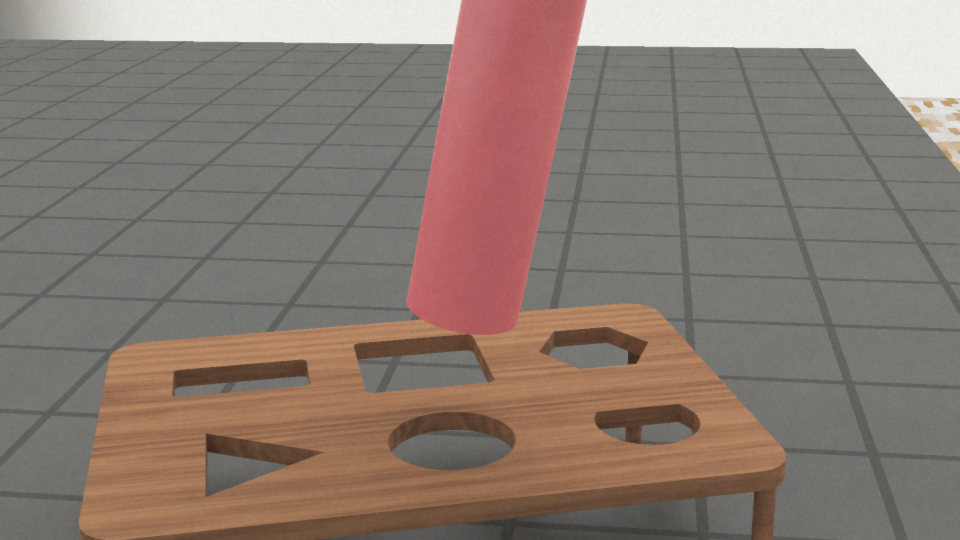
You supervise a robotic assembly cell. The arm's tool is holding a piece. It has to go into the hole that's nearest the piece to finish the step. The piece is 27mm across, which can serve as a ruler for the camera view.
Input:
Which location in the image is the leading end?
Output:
(462, 309)
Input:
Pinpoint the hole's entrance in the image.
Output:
(451, 439)
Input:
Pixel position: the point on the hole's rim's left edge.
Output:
(388, 440)
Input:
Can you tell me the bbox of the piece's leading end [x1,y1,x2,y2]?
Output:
[406, 286, 517, 334]
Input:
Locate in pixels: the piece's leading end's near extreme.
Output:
(462, 333)
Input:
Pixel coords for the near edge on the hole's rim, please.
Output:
(452, 470)
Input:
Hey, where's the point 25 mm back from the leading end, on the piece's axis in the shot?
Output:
(481, 212)
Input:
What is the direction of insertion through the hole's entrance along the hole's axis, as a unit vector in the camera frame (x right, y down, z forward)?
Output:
[0.01, 0.94, 0.33]
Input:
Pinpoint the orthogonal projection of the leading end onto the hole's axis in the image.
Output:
(449, 327)
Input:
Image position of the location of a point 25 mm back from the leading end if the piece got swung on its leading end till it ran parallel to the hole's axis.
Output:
(460, 209)
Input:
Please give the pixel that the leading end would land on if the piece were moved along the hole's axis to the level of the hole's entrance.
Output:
(464, 419)
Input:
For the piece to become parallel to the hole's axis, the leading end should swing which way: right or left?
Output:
Right
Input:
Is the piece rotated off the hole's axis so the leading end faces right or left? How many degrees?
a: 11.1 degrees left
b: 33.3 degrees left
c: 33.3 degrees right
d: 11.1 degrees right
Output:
a
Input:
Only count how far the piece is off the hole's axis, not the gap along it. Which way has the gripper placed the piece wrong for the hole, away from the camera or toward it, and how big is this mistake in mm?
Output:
Away from the camera, 11.0 mm.
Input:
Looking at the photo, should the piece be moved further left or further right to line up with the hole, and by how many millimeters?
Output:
Further left, 3.0 mm
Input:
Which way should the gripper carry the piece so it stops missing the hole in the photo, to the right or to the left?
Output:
It should carry it to the left.
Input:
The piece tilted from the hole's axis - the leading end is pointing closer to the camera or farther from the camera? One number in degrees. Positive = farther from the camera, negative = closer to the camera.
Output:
2.4
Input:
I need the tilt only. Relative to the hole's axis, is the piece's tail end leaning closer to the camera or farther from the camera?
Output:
Closer
